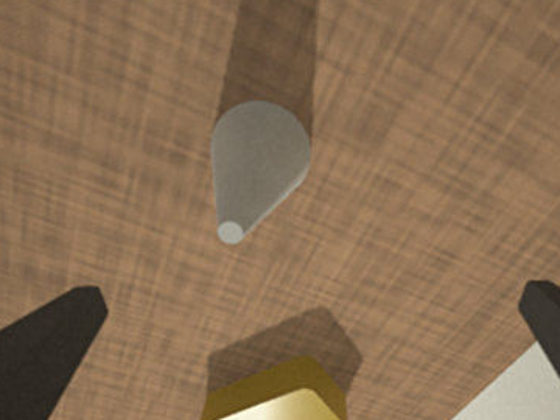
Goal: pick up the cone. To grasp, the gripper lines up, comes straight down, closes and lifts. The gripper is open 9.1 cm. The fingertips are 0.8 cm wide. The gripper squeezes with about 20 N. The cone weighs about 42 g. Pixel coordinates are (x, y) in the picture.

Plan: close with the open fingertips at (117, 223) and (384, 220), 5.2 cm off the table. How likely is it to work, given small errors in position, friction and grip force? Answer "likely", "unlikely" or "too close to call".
too close to call
